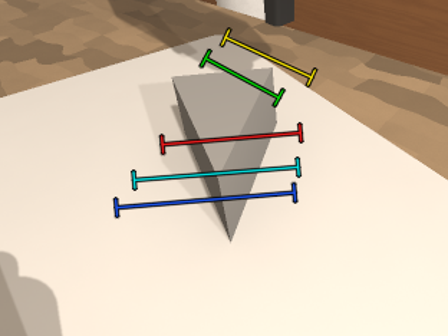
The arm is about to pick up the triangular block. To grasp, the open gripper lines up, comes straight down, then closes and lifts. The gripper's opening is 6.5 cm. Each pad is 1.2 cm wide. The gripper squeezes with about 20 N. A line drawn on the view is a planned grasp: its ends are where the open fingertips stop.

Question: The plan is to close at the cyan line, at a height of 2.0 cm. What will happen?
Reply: It's held firmly, and lifts cleanly.
